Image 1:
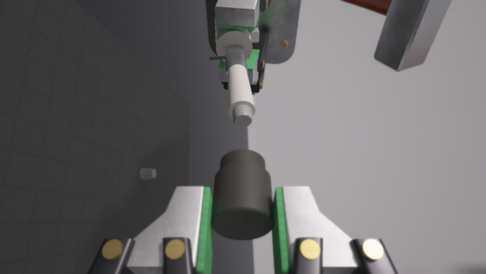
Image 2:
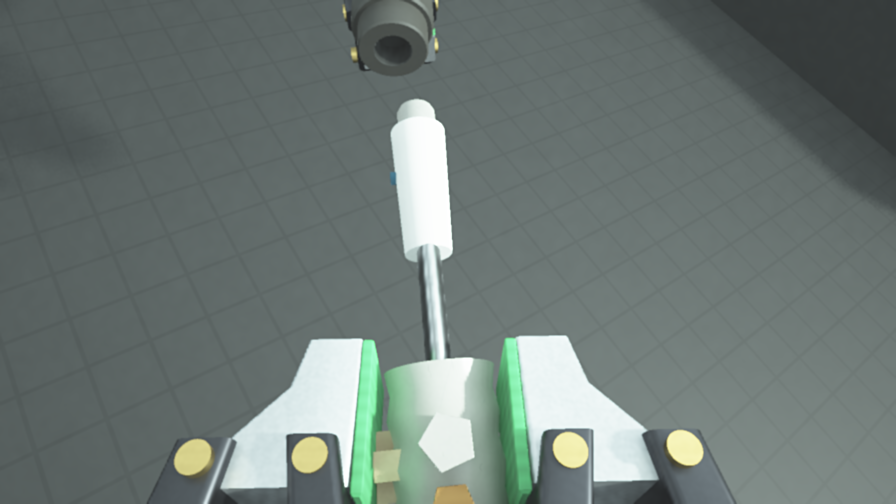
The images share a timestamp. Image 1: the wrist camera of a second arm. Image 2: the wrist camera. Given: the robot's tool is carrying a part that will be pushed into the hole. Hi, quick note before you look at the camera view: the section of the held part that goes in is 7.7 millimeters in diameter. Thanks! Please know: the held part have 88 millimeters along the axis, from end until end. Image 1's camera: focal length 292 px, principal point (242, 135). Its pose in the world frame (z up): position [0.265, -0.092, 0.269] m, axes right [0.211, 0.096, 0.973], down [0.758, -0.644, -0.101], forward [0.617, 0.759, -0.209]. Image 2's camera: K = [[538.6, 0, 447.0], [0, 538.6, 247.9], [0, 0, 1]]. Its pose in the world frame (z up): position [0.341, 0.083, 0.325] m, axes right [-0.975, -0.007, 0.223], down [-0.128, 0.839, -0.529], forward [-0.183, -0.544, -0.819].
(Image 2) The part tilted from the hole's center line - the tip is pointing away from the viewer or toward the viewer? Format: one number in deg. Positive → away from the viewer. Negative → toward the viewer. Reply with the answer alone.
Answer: -5
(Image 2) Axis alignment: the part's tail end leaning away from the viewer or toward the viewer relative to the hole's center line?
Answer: away
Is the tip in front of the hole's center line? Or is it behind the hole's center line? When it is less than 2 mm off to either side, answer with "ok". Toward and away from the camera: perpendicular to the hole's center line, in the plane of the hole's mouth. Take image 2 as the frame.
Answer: ok
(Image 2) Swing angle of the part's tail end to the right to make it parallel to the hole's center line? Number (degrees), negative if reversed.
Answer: -3
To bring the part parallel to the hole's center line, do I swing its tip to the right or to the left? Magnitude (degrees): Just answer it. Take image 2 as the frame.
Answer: right, 3°
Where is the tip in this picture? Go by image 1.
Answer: (243, 121)
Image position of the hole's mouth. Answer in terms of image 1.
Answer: (242, 163)
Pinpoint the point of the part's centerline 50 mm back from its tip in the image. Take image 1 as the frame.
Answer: (234, 52)
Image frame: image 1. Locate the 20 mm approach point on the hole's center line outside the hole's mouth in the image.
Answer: (242, 125)
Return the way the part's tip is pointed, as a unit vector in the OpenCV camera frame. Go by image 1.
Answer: [0.08, 0.72, -0.69]
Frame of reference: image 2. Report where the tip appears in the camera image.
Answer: (415, 109)
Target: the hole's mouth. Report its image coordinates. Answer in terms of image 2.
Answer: (393, 51)
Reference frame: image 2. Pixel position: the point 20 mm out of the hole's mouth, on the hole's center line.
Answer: (394, 120)
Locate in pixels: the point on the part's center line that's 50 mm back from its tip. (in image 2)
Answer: (437, 346)
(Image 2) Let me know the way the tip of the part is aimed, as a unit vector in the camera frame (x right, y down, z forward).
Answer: [-0.10, -0.92, 0.38]
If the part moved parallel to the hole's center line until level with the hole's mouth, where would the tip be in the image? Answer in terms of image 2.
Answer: (413, 49)
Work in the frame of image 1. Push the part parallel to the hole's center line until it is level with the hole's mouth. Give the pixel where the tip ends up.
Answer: (243, 155)
